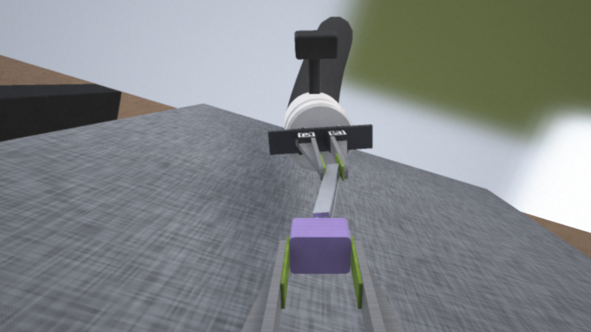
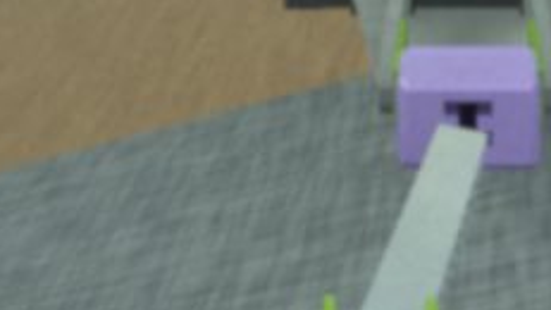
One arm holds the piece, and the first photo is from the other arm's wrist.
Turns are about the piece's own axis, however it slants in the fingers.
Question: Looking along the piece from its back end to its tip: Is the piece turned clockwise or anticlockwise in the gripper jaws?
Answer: Clockwise
